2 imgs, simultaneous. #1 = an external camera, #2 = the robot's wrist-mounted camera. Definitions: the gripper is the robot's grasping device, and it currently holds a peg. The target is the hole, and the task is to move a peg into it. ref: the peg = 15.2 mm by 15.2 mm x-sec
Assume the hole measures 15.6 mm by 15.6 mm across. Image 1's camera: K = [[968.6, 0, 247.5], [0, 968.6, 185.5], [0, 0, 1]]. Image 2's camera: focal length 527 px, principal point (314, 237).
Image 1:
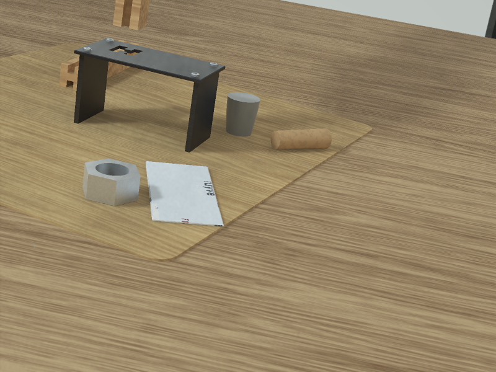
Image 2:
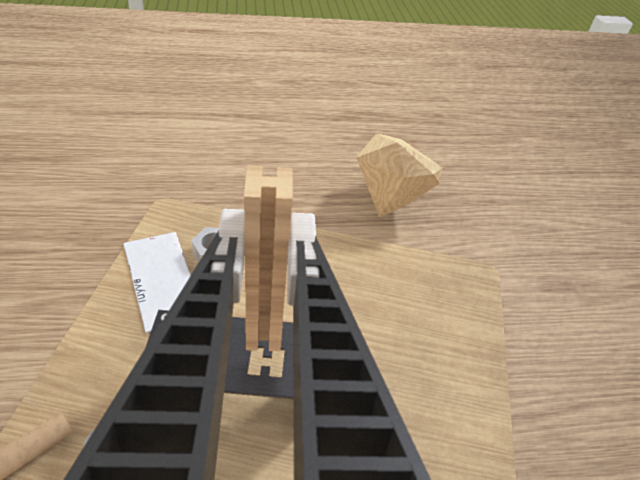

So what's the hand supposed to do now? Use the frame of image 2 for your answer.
Tilt the peg's top 3° to the far side, pivoting on its tip. Twist it 5° clockwise, as seen from its top. Move the peg 1.7 mm right and 3.0 mm to the near side. Then slide it straight in.
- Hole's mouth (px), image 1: (125, 50)
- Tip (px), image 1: (129, 26)
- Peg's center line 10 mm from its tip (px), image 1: (131, 9)
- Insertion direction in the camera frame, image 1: [-0.15, 0.92, 0.36]
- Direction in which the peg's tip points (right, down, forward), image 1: [-0.16, 0.93, 0.32]
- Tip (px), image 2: (263, 335)
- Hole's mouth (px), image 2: (266, 360)
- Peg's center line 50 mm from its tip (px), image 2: (266, 264)
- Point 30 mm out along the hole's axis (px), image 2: (268, 322)
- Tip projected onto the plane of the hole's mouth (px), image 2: (263, 355)
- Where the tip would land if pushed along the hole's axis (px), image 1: (126, 52)
